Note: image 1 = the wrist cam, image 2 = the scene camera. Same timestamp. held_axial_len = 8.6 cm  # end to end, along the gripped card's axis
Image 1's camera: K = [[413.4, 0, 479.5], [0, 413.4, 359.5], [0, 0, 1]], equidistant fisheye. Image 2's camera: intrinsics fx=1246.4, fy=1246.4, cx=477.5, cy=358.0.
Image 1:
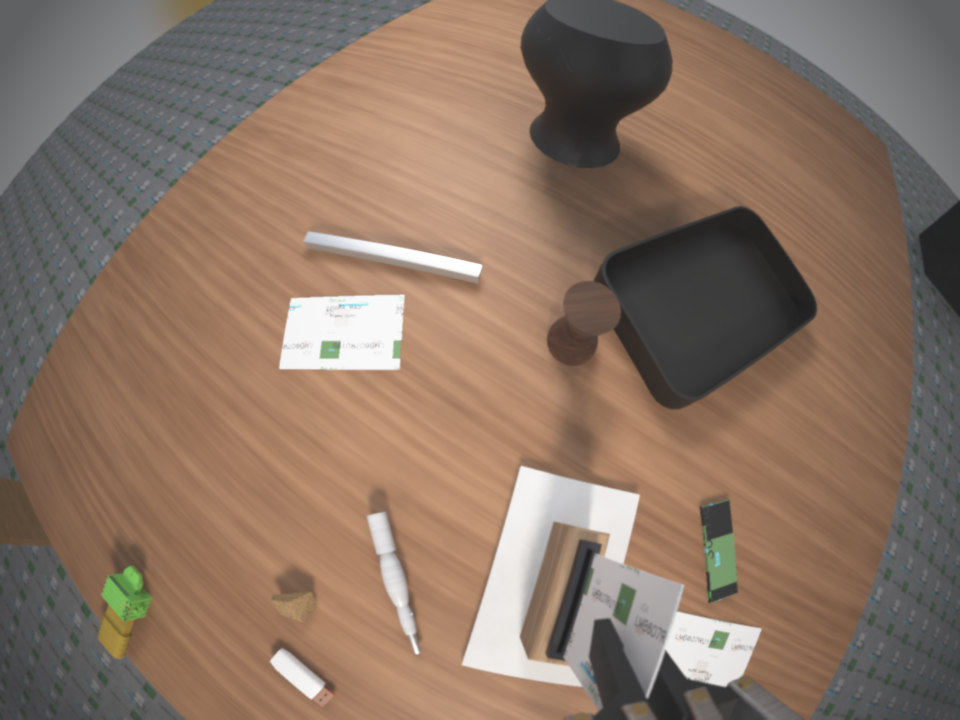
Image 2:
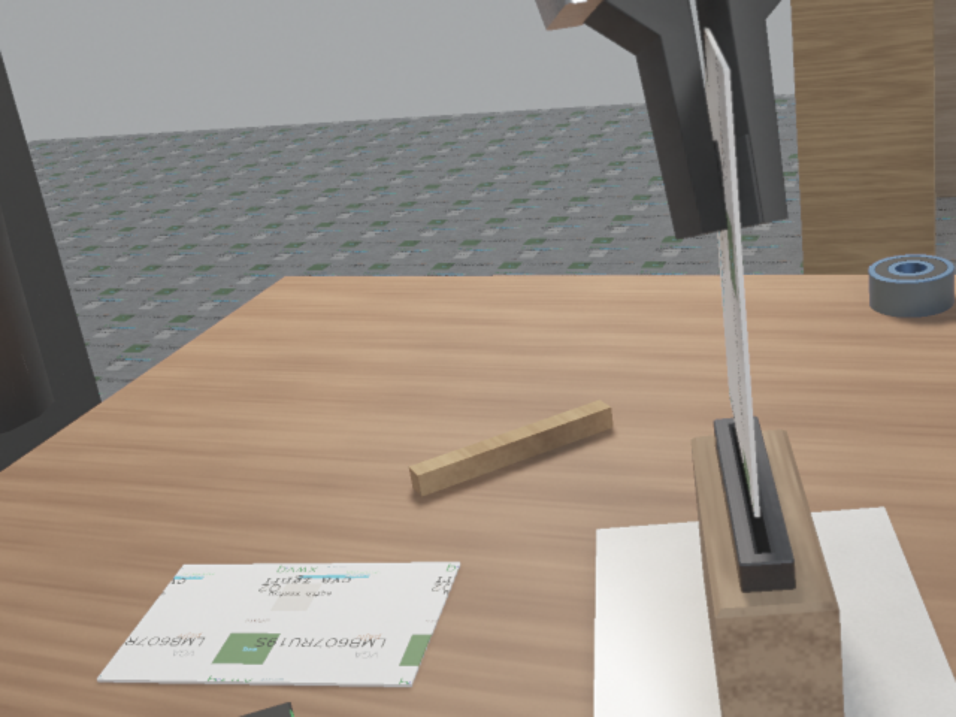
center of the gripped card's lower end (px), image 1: [580, 606]
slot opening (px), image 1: [575, 602]
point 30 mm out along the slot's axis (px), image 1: [592, 618]
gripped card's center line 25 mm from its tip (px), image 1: [595, 620]
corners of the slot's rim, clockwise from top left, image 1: [588, 549], [593, 550], [561, 653], [556, 652]
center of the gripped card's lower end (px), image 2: [743, 452]
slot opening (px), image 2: [749, 481]
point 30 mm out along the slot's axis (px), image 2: [740, 353]
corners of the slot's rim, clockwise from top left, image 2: [731, 424], [742, 423], [771, 551], [757, 552]
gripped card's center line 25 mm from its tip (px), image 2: [735, 343]
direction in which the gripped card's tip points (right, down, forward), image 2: [0.14, 0.91, 0.38]
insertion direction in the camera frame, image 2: [0.14, 0.91, 0.38]
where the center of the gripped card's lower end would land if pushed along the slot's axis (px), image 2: [745, 481]
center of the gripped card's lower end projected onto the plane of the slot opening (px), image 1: [576, 603]
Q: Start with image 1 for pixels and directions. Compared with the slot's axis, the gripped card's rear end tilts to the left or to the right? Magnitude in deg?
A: 0°
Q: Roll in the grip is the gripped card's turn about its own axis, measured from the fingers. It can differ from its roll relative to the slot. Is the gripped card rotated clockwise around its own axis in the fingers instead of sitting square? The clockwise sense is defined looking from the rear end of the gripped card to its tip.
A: yes
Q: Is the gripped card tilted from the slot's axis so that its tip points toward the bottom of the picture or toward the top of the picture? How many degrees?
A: 0°
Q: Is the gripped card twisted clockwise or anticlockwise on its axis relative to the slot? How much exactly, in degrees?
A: 0°
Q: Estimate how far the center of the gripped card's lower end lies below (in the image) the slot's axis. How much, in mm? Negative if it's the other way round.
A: 0
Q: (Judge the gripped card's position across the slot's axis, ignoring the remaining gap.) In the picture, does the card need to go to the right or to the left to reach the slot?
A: It needs to go to the left.
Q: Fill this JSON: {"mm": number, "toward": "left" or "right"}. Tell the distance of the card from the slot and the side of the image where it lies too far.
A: {"mm": 1, "toward": "right"}
